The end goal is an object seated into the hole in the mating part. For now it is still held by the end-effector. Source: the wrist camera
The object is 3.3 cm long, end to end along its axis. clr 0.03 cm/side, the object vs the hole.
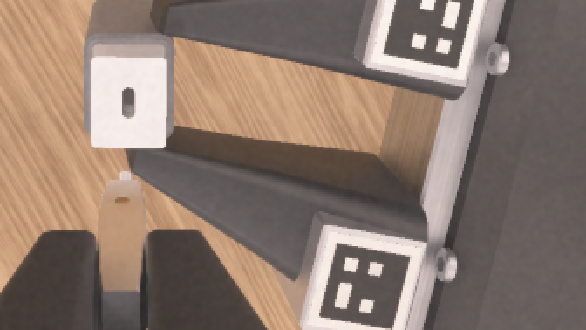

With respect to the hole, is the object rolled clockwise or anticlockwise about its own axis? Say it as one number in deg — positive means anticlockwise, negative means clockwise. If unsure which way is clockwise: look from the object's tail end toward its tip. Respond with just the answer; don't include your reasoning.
2

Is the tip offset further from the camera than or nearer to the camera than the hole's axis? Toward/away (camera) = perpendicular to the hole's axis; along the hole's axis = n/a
nearer

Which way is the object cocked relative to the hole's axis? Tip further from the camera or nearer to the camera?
further
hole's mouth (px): (128, 103)
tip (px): (125, 188)
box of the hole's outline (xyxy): [121, 87, 135, 118]
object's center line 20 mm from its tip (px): (123, 261)
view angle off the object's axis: 19 degrees
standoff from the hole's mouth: 44.3 mm
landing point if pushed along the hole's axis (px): (130, 72)
